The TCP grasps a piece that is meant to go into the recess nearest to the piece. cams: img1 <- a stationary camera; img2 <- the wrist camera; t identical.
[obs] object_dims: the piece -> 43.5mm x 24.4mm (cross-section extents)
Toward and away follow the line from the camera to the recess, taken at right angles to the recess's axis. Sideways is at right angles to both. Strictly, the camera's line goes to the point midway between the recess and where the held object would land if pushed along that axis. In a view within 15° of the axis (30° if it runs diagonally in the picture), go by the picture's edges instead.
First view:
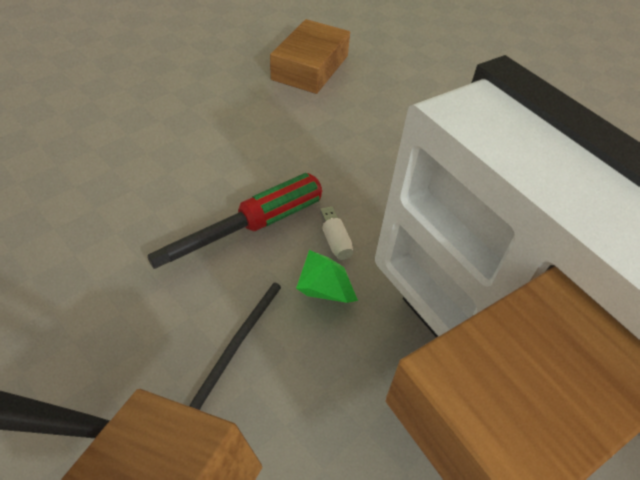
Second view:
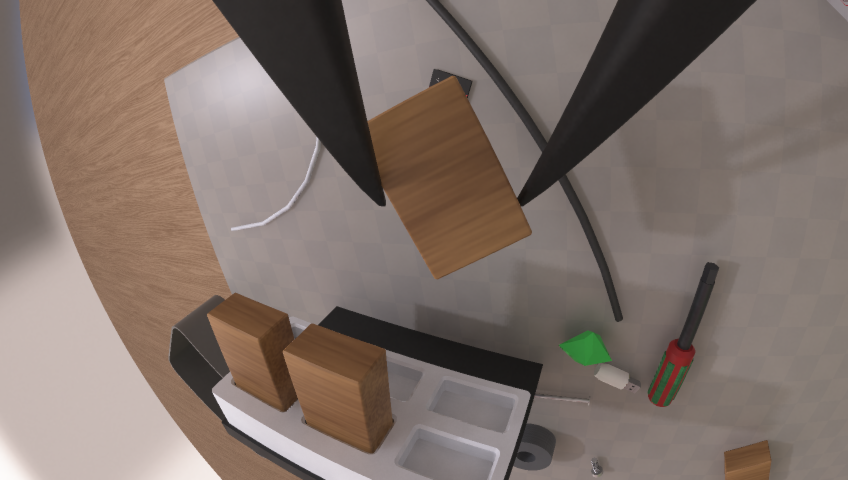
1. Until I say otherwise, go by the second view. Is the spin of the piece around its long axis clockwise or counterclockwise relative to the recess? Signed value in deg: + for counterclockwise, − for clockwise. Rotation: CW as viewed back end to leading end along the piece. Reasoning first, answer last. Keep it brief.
Across its leading end, its midline runs from (437, 268) to (525, 226)
Matched to the recess, that would run from (441, 259) to (525, 234)
So it's rolled about 24° counterclockwise
=> 24
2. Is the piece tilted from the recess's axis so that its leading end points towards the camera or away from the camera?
Towards
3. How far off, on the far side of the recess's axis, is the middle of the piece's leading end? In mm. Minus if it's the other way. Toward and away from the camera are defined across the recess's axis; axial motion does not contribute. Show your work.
The second view: leading end at (481, 247), recess at (473, 403)
The first view: leading end at (199, 425), recess at (426, 283)
Let g be the gap along the axis, d the offset away from the second view's camera, and s the offset to the right in the second view
s ≈ -4.2 mm
In the second view it looks 64.1 mm out along the axis: 0.62 g + 0.79 d + 0.01 s = 64.1
In the first view it looks 85.7 mm out along the axis: 0.86 g + 0.41 d + 0.31 s = 85.7
Solving: g = 99.8 mm, d = 2.9 mm
=> 2.9
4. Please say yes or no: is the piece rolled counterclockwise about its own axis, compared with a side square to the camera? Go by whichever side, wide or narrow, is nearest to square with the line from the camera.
No
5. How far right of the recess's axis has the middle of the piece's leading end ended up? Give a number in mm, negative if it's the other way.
-4.2
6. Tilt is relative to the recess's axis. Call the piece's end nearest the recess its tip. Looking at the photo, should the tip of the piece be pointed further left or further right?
It should be pointed further left.
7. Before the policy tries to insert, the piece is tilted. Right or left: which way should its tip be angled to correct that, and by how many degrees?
Left, 29 degrees
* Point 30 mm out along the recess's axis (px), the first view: (365, 316)
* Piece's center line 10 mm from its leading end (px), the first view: (179, 452)
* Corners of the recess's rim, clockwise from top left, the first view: (396, 224), (474, 306), (455, 342), (386, 264)
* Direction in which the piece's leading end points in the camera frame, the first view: [0.46, -0.63, 0.63]
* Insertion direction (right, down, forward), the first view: [0.84, -0.38, 0.39]
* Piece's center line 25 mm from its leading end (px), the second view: (454, 196)
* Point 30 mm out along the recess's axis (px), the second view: (477, 368)
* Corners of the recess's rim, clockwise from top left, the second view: (444, 377), (516, 397), (504, 431), (427, 408)
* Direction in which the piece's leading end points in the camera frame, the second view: [0.47, 0.84, 0.27]
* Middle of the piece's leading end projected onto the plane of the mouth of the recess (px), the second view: (466, 398)
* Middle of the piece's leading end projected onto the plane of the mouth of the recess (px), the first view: (432, 294)
